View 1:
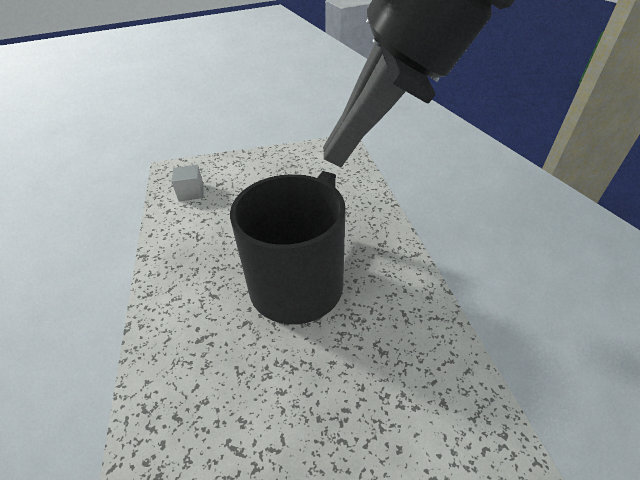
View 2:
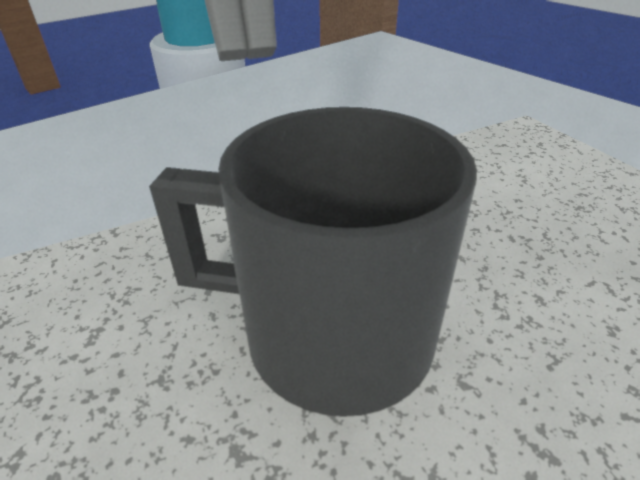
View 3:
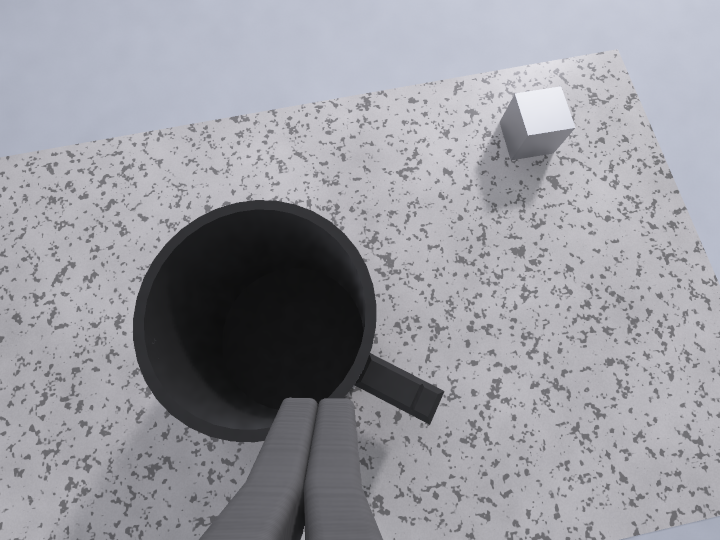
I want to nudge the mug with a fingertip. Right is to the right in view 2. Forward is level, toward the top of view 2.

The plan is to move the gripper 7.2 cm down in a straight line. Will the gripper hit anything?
Yes.
